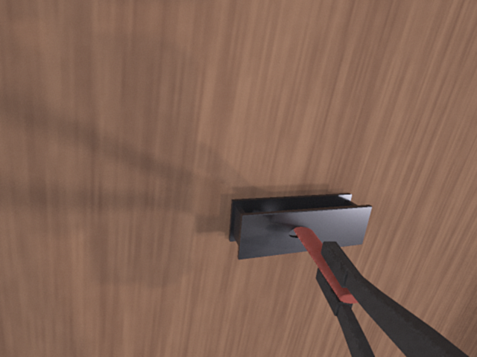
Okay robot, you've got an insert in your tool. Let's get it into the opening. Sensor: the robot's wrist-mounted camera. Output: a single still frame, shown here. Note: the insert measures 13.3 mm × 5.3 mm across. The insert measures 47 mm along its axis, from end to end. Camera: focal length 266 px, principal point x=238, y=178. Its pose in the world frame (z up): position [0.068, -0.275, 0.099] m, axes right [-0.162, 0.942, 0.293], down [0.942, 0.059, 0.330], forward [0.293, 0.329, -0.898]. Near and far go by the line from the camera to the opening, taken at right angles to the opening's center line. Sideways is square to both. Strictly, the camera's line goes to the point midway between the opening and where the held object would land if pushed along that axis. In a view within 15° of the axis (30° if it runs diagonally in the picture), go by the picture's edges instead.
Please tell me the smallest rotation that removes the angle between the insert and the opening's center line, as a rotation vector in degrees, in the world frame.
[-3, -7, 0]
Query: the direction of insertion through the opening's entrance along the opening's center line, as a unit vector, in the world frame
[0.00, 0.00, -1.00]
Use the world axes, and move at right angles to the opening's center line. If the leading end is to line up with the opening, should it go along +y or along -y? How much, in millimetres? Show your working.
Move right ≈ -2.1 mm, along [-0.79, 0.62, 0.00]
Move farther from the camera ≈ -0.2 mm, along [0.62, 0.79, 0.00]
y: -2.1 × 0.62 + -0.2 × 0.79 = -1.5 mm
=> 1.5 mm -y
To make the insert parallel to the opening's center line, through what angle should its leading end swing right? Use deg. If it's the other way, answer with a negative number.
-7
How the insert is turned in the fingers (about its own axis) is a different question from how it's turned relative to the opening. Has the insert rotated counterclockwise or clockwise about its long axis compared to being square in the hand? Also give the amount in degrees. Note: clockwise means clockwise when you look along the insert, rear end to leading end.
15° clockwise
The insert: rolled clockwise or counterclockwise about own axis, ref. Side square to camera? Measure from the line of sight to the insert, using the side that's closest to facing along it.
Counterclockwise
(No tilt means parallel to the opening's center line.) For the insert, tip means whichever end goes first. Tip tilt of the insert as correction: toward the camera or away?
As correction, the tip should be tilted 2° away from the camera.
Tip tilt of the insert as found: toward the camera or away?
As found, the tip is tilted 2° toward the camera.
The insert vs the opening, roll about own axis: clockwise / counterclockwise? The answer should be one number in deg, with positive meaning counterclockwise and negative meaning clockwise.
-15
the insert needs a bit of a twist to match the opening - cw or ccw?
ccw
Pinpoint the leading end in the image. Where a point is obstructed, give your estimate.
x=303, y=230
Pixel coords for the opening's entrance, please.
x=300, y=232
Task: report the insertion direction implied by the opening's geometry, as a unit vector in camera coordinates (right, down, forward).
[-0.29, -0.33, 0.90]
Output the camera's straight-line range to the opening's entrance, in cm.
15.9 cm
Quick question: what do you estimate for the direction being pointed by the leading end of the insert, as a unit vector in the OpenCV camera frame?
[-0.23, -0.44, 0.87]
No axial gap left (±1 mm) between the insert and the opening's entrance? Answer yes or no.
Yes
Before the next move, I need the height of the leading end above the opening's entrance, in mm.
0.5
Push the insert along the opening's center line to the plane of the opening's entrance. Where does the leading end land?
x=302, y=230
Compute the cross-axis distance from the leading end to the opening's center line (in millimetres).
2.1
